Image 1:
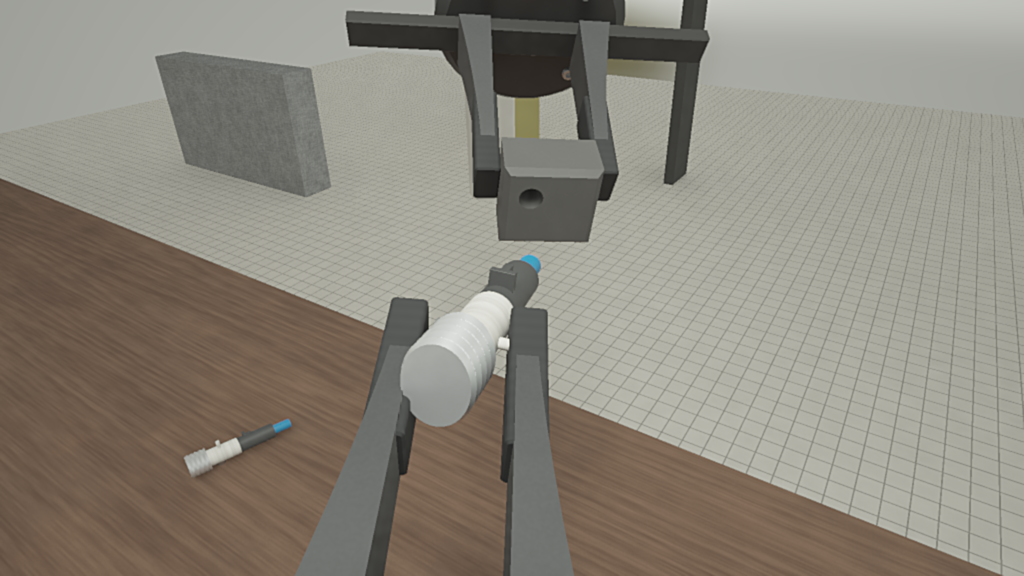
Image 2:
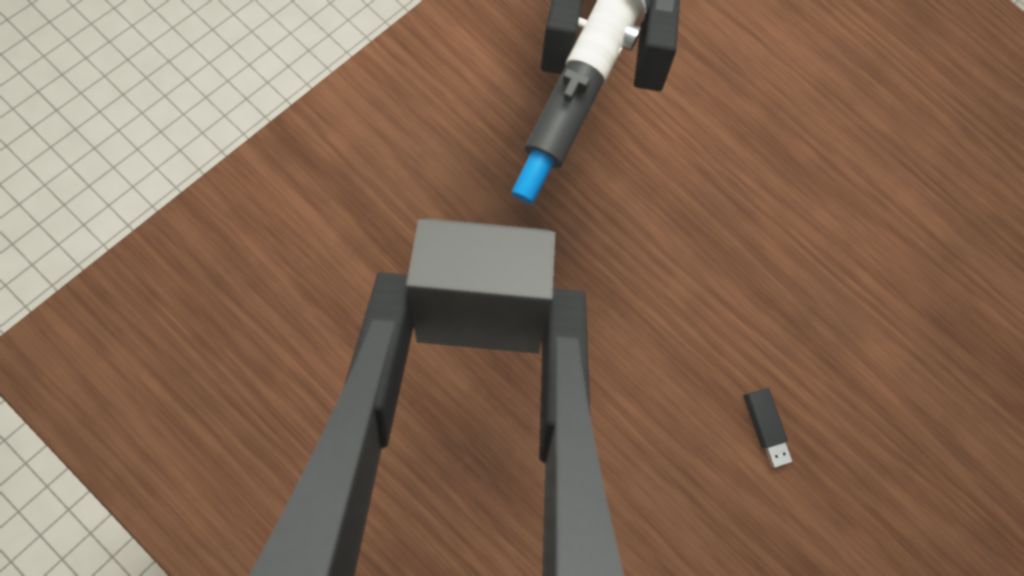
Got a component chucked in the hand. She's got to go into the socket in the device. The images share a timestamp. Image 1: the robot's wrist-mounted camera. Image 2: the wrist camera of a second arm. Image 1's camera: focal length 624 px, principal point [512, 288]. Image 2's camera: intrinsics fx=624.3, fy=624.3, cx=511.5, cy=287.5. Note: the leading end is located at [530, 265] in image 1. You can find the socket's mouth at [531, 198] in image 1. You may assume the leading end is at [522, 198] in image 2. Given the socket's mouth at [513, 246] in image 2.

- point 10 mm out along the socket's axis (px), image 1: [534, 220]
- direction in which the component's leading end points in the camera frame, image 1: [0.27, -0.34, 0.90]
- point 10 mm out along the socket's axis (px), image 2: [516, 209]
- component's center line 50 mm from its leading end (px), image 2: [608, 25]
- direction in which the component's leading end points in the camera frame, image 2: [-0.44, 0.89, -0.11]
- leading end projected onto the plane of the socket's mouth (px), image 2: [516, 265]
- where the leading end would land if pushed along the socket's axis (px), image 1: [524, 220]
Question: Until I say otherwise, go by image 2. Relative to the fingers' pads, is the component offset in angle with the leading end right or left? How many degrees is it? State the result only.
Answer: left, 16°
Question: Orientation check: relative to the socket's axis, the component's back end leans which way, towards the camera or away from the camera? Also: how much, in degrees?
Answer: towards, 23°
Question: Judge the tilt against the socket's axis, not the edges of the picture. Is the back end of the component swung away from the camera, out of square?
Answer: No
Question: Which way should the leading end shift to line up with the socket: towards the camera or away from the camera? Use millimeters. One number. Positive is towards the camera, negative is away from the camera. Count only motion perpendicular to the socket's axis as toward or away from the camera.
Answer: 8.0
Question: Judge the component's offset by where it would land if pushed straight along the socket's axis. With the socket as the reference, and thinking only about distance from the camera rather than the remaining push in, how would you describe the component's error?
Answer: Further from the camera than the target
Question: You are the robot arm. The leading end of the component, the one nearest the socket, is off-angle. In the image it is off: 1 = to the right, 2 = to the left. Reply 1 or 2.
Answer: 2
